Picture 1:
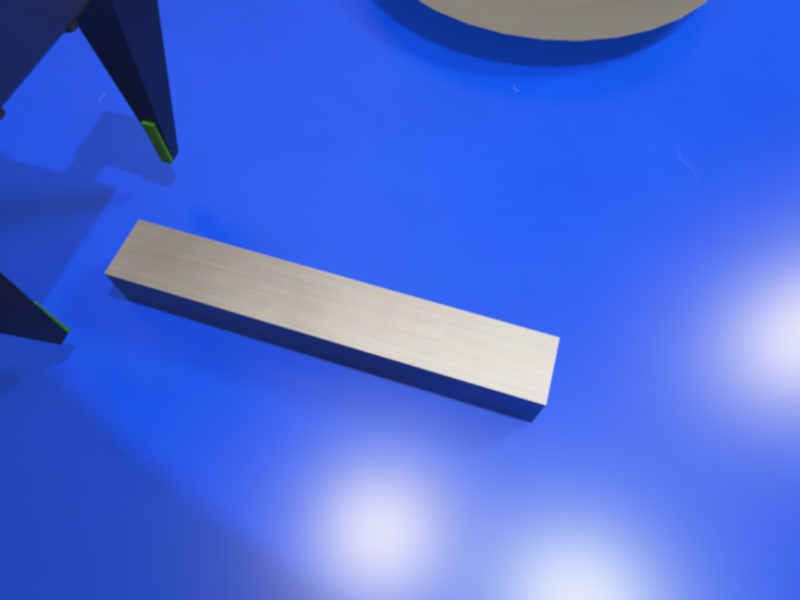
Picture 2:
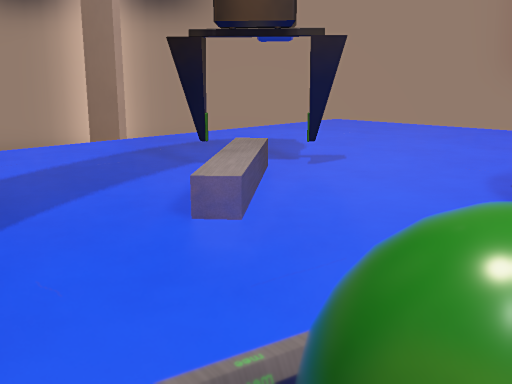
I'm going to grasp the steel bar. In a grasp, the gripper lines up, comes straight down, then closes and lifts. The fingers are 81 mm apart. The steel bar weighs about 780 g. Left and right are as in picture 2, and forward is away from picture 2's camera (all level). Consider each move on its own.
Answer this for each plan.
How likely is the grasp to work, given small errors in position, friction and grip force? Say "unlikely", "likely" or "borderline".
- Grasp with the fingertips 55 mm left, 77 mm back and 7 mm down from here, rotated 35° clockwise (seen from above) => unlikely
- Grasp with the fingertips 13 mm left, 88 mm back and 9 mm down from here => likely
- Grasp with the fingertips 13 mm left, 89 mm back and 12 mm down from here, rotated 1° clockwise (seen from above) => likely
